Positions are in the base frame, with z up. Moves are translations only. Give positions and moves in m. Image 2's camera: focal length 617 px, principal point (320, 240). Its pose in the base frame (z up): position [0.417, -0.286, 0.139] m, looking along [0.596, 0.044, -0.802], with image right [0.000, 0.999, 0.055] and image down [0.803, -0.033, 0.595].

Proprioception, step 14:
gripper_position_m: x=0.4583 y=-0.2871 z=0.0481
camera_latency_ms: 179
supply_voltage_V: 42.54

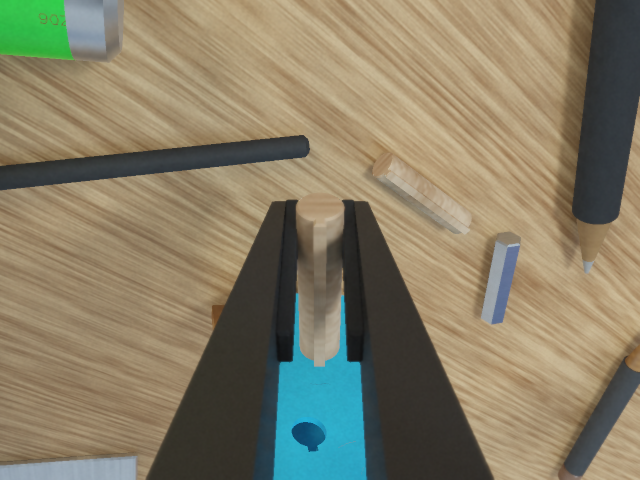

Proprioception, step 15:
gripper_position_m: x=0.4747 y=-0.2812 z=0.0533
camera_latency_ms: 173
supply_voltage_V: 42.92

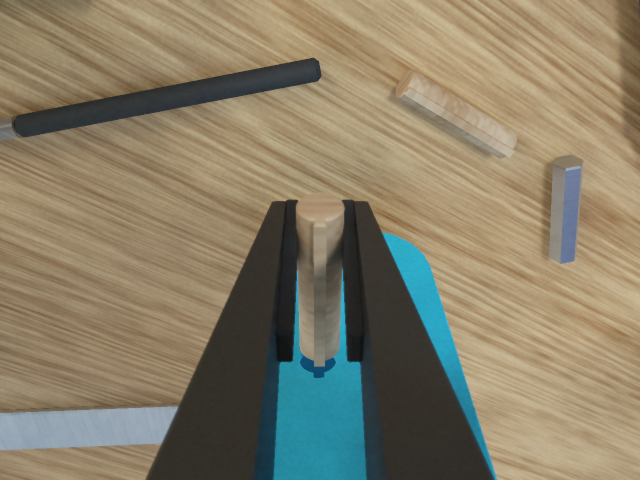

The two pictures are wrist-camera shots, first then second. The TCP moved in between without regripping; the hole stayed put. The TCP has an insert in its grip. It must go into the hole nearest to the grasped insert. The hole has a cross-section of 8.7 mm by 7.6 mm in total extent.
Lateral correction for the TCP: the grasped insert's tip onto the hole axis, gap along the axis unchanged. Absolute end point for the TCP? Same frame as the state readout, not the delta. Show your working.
Now at x=0.4747 y=-0.2812 z=0.0533
Move by x=0.0000 y=0.0000 z=-0.0063
x: 0.4747 + 0.0000 = 0.4747
y: -0.2812 + 0.0000 = -0.2812
z: 0.0533 - 0.0063 = 0.0470
Answer: x=0.4747 y=-0.2812 z=0.0470
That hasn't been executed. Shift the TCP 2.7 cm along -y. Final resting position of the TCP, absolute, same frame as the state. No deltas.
x=0.4747 y=-0.3082 z=0.0533
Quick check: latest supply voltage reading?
42.92 V
